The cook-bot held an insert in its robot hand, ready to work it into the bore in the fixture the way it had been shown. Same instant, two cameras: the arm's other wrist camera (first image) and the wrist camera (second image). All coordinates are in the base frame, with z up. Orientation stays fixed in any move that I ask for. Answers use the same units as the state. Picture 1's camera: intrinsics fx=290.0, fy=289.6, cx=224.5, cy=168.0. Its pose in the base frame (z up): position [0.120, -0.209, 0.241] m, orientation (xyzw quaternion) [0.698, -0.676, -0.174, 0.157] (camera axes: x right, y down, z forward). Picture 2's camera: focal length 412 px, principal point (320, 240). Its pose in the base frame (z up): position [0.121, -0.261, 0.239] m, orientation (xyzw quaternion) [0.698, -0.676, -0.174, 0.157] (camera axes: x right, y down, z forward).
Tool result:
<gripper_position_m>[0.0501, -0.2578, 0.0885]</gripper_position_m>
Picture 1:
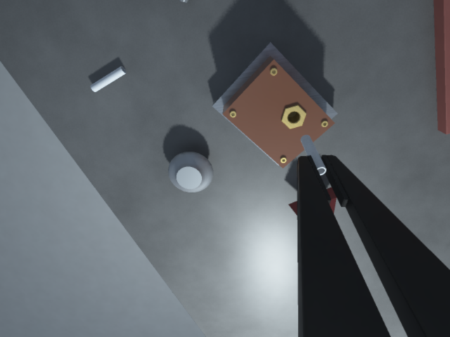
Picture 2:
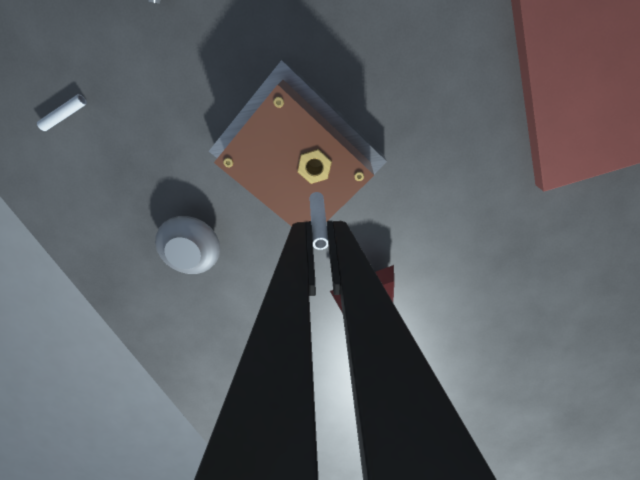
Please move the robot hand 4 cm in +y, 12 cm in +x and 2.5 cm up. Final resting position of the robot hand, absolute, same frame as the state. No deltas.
[0.1701, -0.2178, 0.1135]
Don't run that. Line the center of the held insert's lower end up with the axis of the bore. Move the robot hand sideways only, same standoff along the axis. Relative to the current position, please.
[0.0046, 0.0024, 0.0000]
